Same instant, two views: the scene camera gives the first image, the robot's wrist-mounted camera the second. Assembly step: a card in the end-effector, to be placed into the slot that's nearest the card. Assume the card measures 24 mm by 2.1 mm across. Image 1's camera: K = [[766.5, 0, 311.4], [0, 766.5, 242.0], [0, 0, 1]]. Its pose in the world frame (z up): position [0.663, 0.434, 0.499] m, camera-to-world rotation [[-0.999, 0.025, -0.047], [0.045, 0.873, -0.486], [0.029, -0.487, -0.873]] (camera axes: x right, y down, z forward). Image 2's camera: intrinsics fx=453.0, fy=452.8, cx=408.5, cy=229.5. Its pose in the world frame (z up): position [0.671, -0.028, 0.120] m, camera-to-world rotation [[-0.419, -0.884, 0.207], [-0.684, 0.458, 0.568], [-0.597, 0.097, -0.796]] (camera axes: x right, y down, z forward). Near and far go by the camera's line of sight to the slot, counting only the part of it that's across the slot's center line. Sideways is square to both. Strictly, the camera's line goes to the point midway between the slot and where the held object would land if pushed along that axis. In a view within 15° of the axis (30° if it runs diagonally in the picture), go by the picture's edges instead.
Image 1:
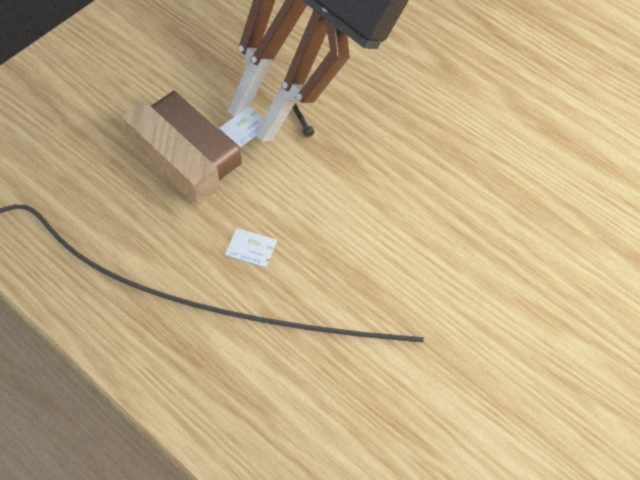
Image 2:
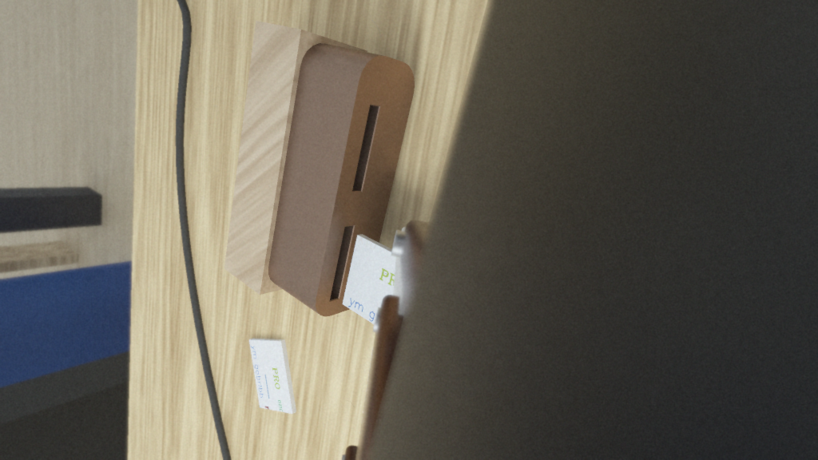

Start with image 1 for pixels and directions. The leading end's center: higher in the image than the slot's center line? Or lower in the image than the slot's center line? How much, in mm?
0.0 mm
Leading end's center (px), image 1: (229, 138)
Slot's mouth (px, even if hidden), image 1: (224, 141)
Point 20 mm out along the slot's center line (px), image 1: (244, 127)
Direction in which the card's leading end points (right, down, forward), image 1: [-0.72, 0.60, -0.36]
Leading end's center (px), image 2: (351, 269)
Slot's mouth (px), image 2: (342, 264)
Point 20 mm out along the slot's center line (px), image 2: (388, 290)
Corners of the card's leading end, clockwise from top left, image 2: (356, 234), (361, 233), (346, 302), (342, 303)
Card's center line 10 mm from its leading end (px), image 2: (374, 282)
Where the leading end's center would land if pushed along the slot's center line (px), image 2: (342, 264)
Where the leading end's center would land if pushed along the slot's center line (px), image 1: (224, 141)
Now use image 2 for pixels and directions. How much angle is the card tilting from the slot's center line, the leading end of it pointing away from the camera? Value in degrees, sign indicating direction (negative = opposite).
0.0
